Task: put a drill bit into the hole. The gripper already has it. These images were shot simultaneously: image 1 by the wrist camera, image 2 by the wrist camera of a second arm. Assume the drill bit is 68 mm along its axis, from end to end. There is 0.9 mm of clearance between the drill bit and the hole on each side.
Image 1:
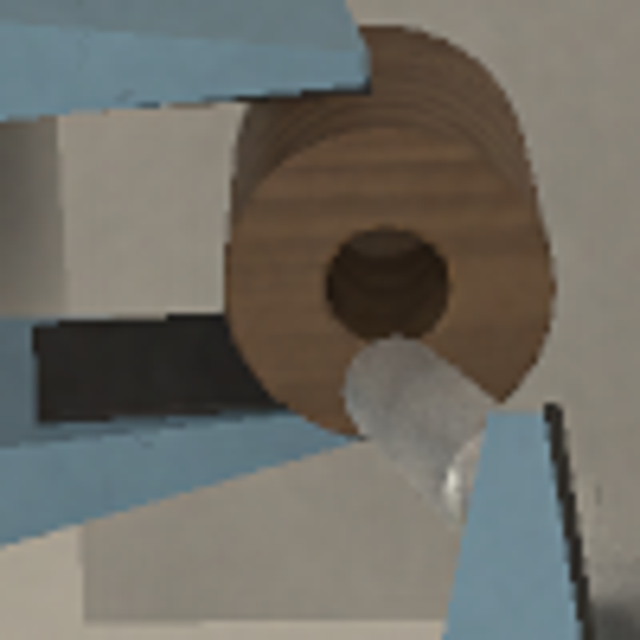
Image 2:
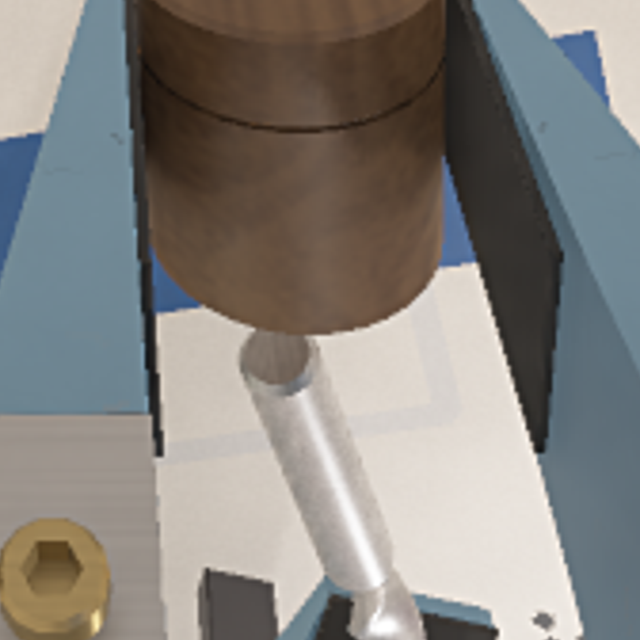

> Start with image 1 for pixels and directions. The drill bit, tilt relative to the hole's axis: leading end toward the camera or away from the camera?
away

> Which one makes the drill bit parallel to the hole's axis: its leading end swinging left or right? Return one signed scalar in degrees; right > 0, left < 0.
11

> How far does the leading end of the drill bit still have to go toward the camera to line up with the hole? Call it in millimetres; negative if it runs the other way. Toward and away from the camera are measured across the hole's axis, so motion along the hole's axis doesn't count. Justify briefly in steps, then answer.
Image 1: leading end at (394, 389), hole at (388, 289)
Image 2: leading end at (276, 352), hole at (292, 226)
Let g be the gap along the axis, d the offset away from image 1's camera, and s the offset to the right in image 1
s ≈ 0.0 mm
In image 1 it looks 6.2 mm out along the axis: 0.38 g + 0.92 d = 6.2
In image 2 it looks 9.6 mm out along the axis: 0.75 g + 0.06 d - 0.66 s = 9.6
Solving: g = 12.7 mm, d = 1.5 mm
Final answer: 1.5
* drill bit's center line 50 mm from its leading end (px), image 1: (621, 594)
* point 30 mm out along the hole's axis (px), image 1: (401, 493)
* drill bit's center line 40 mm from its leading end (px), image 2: (379, 611)
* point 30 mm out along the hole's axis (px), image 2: (300, 513)
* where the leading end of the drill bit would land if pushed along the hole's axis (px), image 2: (272, 227)
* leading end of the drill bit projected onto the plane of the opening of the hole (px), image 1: (389, 310)

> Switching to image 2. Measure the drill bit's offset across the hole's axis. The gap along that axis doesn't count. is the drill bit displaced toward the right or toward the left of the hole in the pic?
toward the left

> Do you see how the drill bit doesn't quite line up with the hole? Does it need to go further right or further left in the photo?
It needs to go further right.
